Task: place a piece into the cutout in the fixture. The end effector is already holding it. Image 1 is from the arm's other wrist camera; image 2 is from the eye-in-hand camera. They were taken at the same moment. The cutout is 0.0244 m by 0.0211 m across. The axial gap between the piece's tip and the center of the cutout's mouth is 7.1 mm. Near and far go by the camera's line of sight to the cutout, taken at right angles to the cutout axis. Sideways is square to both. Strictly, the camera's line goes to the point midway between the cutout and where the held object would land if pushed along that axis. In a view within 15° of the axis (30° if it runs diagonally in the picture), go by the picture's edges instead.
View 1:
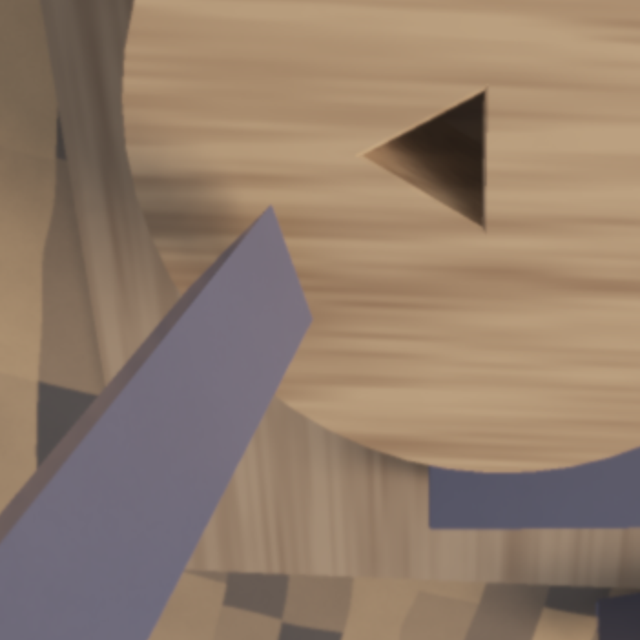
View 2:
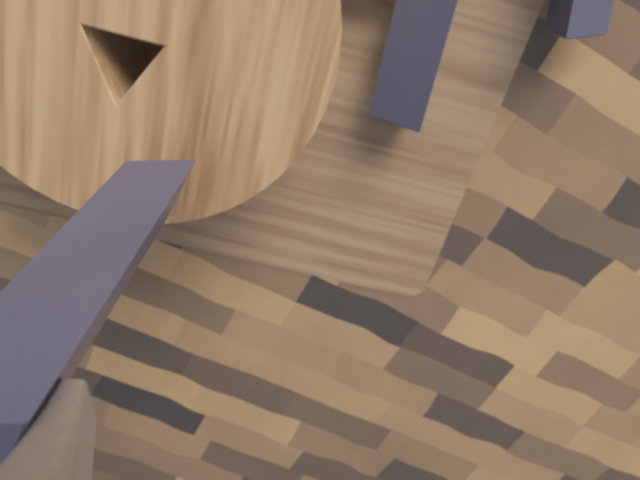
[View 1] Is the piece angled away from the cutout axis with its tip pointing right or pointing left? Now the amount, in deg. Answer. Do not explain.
Right, 1°

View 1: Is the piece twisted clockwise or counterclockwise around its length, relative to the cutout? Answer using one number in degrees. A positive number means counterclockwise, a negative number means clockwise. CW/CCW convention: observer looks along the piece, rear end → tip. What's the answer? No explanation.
15

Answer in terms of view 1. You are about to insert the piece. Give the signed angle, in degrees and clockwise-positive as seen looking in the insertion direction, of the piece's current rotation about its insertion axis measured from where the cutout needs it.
-15°

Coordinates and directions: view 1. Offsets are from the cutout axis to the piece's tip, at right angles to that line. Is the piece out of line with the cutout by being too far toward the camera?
No

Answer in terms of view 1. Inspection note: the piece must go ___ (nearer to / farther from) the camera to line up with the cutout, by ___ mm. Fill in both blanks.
Nearer to, 31 mm

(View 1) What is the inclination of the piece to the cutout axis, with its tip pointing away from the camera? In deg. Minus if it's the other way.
1

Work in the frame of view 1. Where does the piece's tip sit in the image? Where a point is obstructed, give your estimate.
(259, 269)

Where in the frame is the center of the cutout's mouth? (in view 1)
(442, 159)

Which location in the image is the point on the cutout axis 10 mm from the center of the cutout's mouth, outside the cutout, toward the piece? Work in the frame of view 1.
(436, 177)

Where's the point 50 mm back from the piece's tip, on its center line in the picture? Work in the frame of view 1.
(163, 406)

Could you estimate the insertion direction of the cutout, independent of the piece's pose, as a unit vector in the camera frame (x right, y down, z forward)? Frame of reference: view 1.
[0.00, -0.46, 0.89]

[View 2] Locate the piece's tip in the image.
(164, 178)

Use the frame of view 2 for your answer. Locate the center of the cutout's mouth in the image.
(120, 59)

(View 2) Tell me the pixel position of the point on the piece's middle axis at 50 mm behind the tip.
(109, 254)

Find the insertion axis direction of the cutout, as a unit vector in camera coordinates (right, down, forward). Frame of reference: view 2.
[0.00, -0.46, 0.89]

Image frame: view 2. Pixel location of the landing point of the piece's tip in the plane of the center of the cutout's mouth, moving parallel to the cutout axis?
(169, 170)

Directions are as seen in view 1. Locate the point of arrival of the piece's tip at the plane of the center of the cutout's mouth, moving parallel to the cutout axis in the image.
(269, 254)

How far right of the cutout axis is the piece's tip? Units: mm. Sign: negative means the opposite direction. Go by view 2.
10

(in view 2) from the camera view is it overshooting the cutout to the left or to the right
to the right
